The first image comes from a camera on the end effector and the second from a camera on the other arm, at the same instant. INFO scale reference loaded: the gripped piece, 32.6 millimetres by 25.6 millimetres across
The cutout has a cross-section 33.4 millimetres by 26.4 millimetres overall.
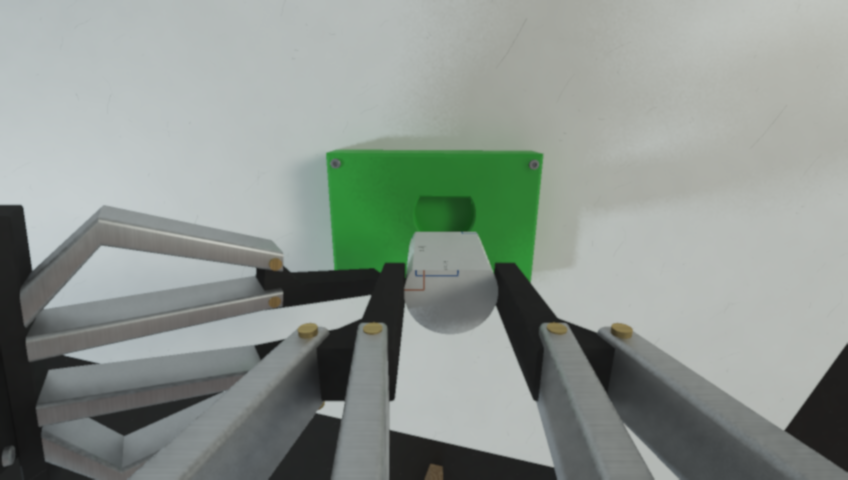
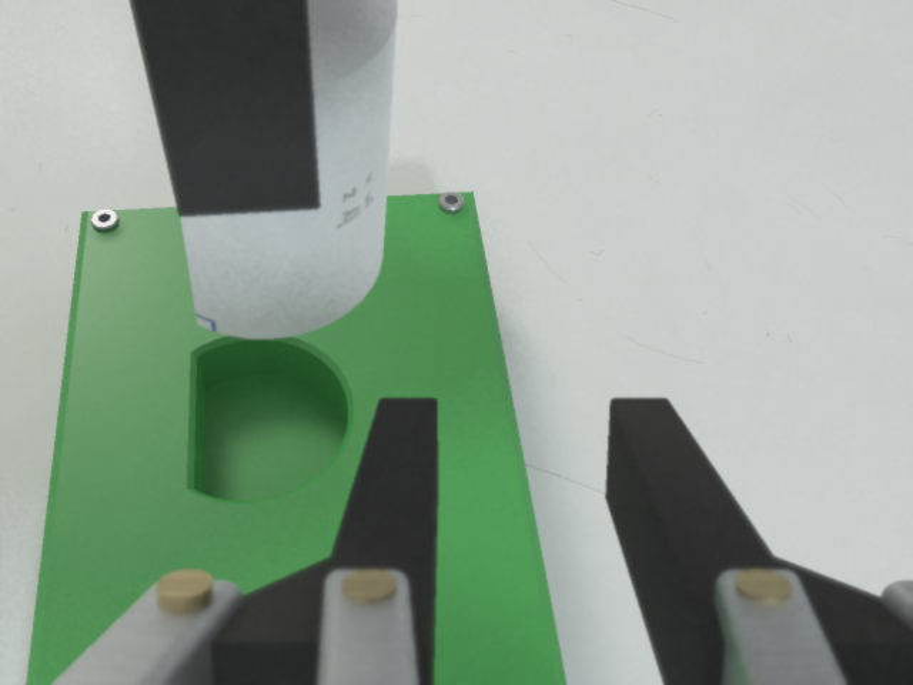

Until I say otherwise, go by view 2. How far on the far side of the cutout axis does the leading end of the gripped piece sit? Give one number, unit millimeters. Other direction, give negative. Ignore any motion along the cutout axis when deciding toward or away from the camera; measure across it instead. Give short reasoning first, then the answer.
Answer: View 2: leading end at (266, 246), cutout at (251, 412)
View 1: leading end at (445, 251), cutout at (444, 214)
Let g be the gap along the axis, d the offset away from view 2's camera, and s the offset to the right in view 2
s ≈ 6.1 mm
In view 2 it looks 22.5 mm out along the axis: 0.56 g + 0.83 d - 0.02 s = 22.5
In view 1 it looks -3.0 mm across the axis (right is positive): 0.99 d - 0.13 s = -3.0
Solving: g = 43.7 mm, d = -2.2 mm
=> -2.2

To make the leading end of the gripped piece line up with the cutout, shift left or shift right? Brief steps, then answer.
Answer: Leading end at (266, 246), cutout at (251, 412)
Gap along the axis ≈ 44.0 mm
Pushed straight in, it lands at (288, 418)
Its miss has a component of 35.7 px right
Scale that way ≈ 5.88 px/mm
Offset = 35.7 / 5.88 = 6.1 mm
=> left

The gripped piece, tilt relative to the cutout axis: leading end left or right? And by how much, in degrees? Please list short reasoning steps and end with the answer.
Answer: Leading end at (266, 246)
10 mm back along its center line: (263, 195)
If it were straight, that would be at (260, 195)
The difference has a component of 2.9 px right
At about 7.63 px/mm, that's 2.9 / 7.63 = 0.4 mm
Its rear end leans asin(0.4 / 10) = 2° that way, so its leading end points left
=> left, 2°
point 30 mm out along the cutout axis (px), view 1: (447, 229)
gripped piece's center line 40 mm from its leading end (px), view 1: (451, 293)
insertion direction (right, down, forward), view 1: [0.00, -0.30, 0.95]
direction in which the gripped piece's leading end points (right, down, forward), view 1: [0.00, -0.34, 0.94]
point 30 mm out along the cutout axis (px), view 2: (232, 303)
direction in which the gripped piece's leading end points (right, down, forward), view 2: [-0.09, 0.61, 0.79]
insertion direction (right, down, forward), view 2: [-0.05, 0.61, 0.79]
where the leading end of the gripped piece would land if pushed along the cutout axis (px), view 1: (441, 225)

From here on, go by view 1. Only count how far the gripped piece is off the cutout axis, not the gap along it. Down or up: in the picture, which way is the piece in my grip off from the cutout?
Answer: down

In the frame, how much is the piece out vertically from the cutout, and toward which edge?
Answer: 6.3 mm, toward the bottom edge
